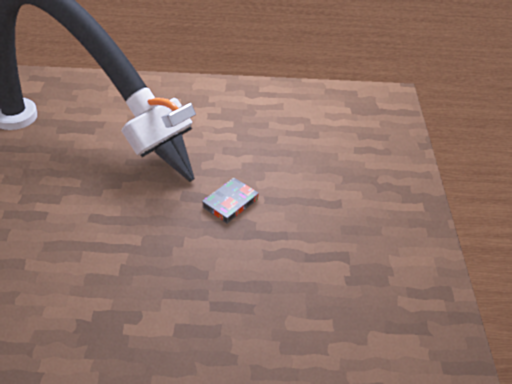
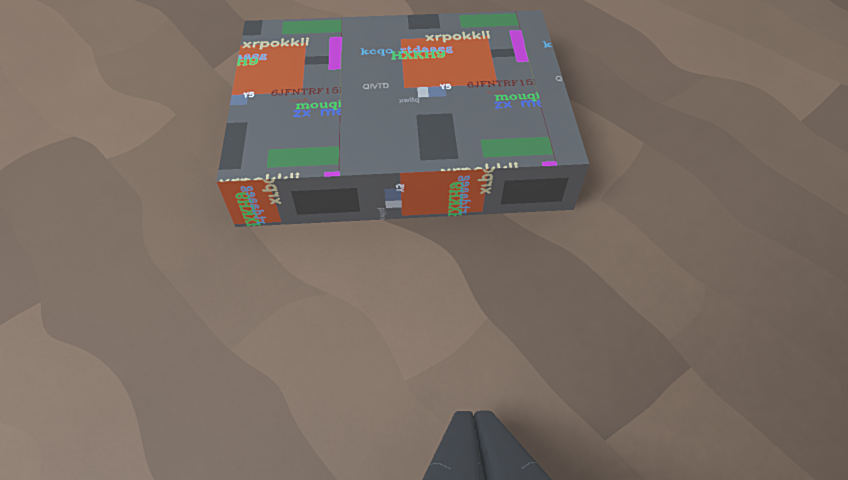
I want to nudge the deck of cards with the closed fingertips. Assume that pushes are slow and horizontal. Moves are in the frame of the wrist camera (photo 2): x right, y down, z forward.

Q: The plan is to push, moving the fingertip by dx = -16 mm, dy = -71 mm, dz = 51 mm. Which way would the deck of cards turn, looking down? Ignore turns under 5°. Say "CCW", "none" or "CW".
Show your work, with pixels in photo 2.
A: The push goes from (472, 439) to (399, 115).
In photo 2, it goes mostly up.
The center of mass is at (400, 110).
The push's line passes through the center of mass.
Pushing up, through the center of mass, slides it with almost no turn.
Answer: none

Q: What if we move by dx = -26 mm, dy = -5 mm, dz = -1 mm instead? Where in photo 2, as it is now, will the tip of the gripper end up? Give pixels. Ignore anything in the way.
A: (333, 415)

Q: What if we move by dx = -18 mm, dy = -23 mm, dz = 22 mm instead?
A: (382, 306)
